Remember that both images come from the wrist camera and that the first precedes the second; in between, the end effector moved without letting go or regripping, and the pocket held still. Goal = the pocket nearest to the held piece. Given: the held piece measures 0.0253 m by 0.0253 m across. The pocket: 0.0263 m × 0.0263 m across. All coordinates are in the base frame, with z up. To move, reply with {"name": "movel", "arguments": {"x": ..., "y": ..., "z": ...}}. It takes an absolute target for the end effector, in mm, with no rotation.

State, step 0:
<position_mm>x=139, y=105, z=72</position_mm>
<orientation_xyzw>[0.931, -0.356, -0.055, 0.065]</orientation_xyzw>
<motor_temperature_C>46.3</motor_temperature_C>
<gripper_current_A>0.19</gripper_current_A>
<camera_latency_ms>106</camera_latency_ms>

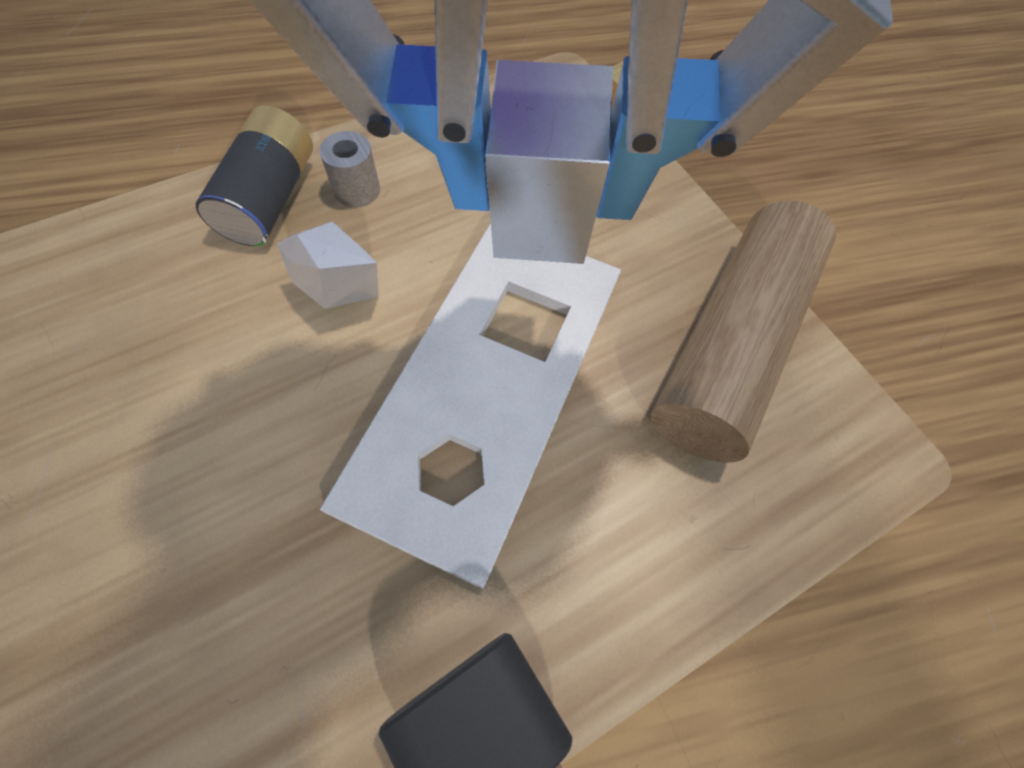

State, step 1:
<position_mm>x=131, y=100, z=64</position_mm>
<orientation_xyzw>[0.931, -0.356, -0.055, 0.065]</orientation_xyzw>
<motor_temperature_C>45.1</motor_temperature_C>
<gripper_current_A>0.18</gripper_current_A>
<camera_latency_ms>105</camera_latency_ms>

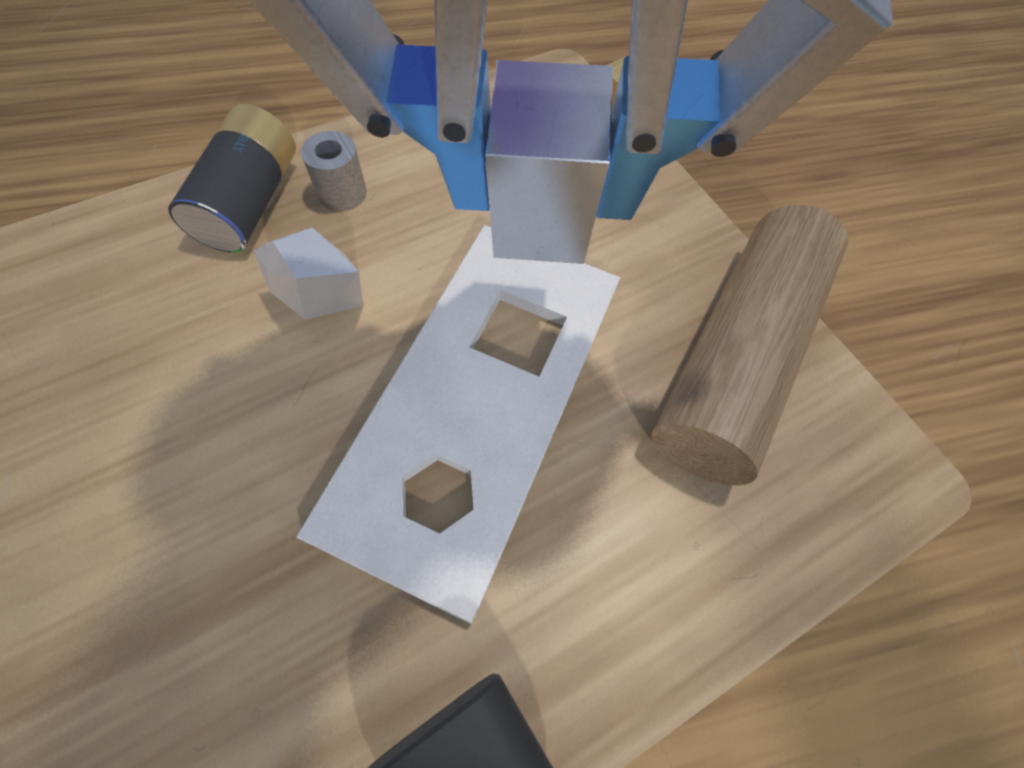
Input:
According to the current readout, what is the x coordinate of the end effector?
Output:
131

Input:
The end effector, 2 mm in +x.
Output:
{"name": "movel", "arguments": {"x": 133, "y": 100, "z": 64}}

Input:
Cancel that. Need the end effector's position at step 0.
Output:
x=139, y=105, z=72
